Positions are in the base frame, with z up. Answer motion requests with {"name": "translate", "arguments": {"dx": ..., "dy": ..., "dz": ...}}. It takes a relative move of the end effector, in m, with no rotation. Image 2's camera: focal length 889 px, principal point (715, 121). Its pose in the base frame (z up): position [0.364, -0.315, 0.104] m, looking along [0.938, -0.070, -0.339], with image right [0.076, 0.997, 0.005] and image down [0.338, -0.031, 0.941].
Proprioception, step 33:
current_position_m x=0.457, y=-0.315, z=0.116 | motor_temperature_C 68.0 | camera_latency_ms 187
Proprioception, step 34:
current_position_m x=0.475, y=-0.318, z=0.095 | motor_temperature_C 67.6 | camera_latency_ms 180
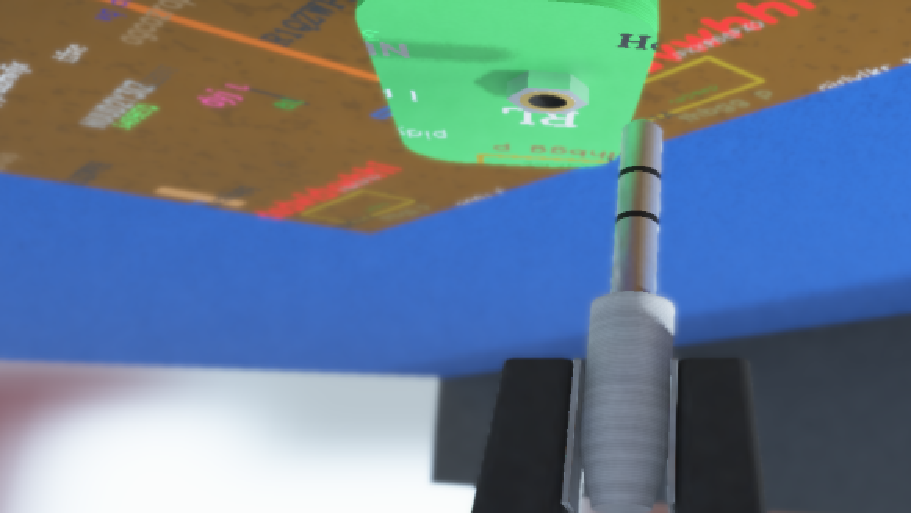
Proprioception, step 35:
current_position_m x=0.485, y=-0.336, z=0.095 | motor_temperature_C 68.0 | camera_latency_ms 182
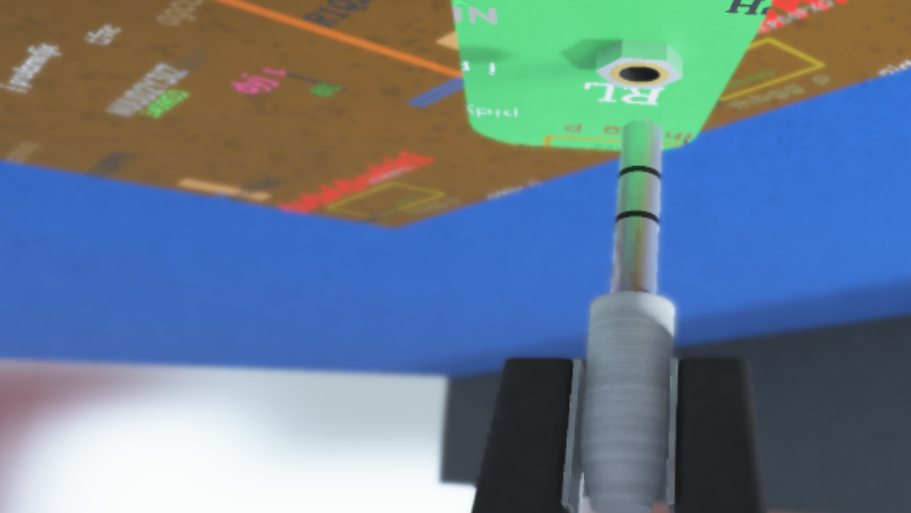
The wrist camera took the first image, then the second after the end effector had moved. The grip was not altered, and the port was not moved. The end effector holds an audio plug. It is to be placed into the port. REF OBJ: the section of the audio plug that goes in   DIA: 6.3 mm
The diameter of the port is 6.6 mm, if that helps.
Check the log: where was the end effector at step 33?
x=0.457, y=-0.315, z=0.116
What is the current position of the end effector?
x=0.485, y=-0.336, z=0.095
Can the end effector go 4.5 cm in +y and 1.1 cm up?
{"name": "translate", "arguments": {"dx": 0.000, "dy": 0.045, "dz": 0.011}}
